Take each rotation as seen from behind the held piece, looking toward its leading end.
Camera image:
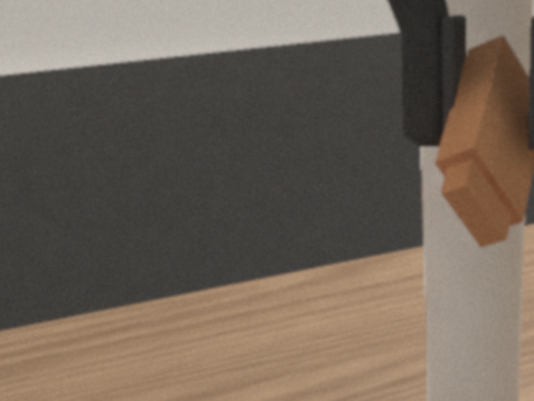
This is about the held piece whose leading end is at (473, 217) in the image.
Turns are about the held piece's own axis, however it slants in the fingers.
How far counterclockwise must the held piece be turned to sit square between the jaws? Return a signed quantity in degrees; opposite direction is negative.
26.5
